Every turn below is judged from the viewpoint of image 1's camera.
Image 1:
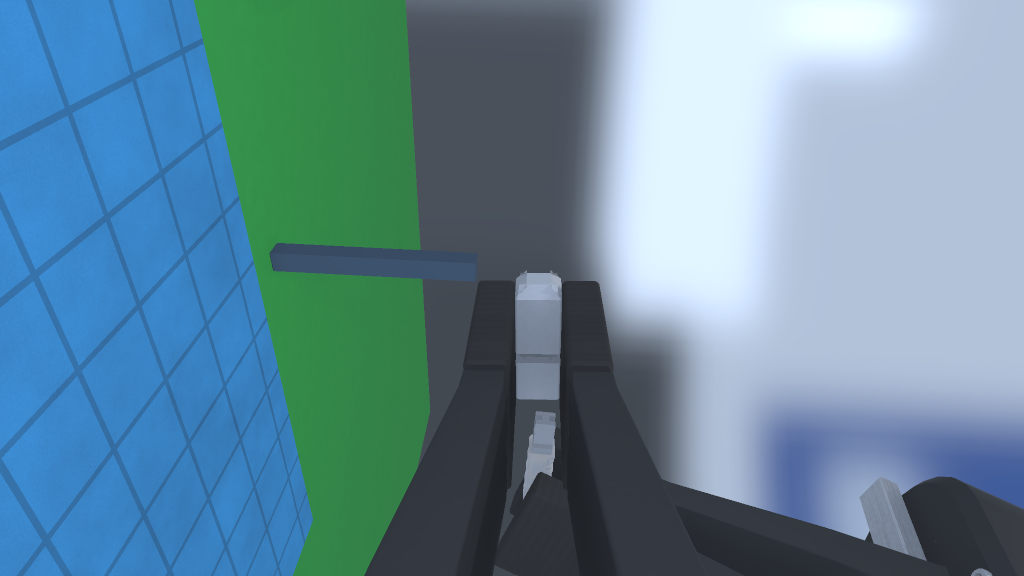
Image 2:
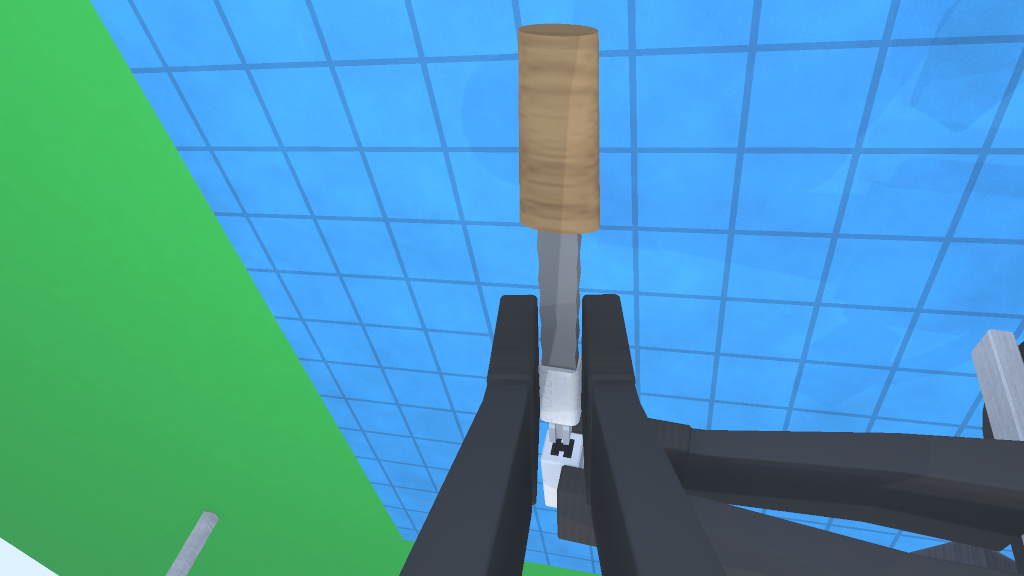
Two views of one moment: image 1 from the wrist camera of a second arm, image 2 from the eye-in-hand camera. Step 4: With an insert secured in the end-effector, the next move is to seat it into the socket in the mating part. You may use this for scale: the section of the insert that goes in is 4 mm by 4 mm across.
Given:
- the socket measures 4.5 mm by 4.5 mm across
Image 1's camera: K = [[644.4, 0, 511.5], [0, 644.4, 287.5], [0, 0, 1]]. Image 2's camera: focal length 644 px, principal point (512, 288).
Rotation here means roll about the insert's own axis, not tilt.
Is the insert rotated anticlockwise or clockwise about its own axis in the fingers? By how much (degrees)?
anticlockwise, 11°
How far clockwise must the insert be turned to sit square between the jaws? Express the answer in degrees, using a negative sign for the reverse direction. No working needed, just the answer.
11
